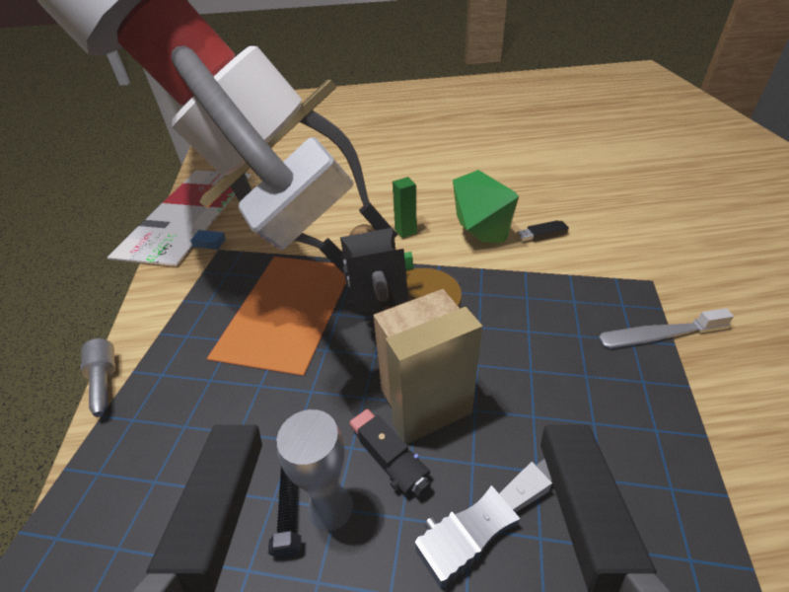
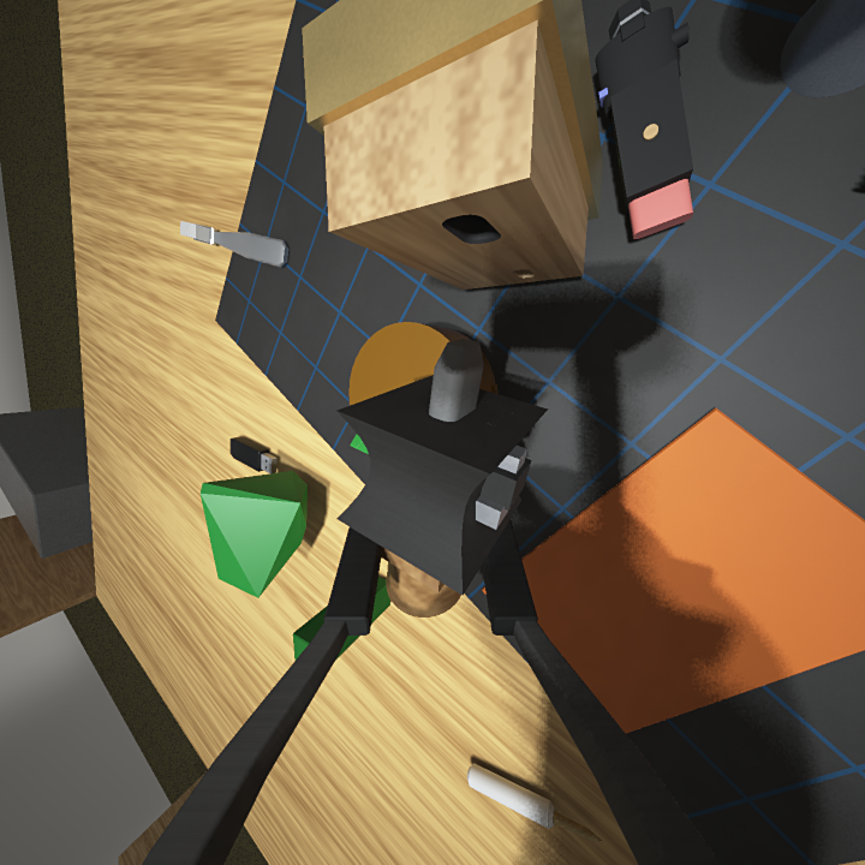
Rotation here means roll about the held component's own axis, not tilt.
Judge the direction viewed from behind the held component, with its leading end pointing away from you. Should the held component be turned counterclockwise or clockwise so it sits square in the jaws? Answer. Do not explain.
clockwise
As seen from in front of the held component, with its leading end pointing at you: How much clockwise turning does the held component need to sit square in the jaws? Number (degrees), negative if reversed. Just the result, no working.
-31.6
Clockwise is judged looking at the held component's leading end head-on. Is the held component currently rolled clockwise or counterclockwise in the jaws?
clockwise
